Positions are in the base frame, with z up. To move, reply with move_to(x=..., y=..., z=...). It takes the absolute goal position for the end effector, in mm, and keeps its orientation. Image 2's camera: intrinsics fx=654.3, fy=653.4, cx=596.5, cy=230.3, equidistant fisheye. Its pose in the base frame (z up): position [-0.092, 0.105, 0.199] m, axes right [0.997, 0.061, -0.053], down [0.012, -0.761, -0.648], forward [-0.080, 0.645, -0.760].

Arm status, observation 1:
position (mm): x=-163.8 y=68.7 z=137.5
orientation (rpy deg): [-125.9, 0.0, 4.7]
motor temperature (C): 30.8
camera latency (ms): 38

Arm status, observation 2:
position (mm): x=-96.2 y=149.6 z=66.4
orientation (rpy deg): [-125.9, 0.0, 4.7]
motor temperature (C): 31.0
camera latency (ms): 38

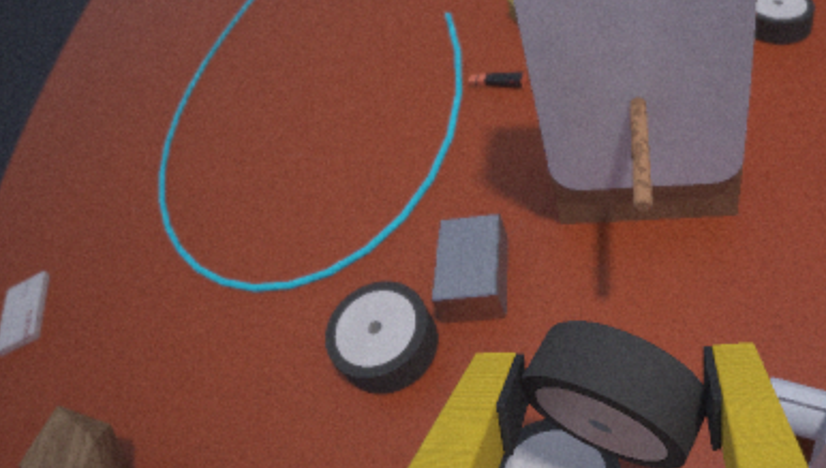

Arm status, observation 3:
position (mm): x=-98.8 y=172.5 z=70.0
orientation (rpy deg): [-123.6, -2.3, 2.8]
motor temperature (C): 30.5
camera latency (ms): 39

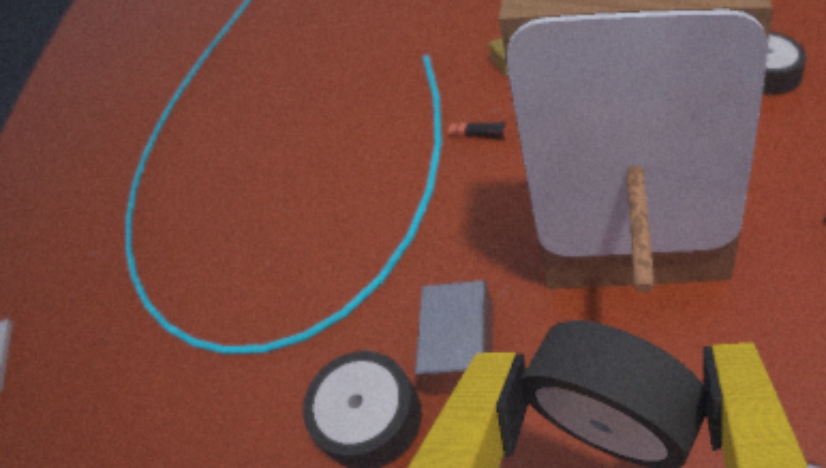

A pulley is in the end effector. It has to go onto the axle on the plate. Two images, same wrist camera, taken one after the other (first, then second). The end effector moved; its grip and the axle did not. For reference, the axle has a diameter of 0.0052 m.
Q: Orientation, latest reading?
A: [-123.6, -2.3, 2.8]

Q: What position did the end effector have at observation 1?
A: x=-163.8 y=68.7 z=137.5
